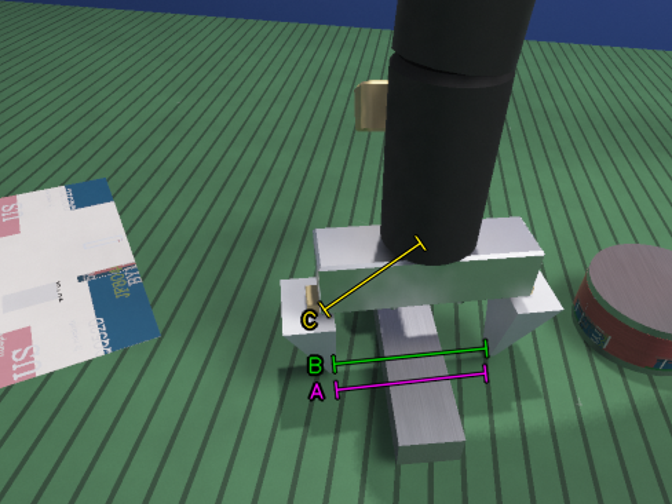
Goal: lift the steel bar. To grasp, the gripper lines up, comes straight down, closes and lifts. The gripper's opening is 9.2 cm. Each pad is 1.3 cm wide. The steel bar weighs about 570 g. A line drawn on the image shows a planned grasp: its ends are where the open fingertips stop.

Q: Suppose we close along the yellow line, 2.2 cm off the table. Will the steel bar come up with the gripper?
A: No.
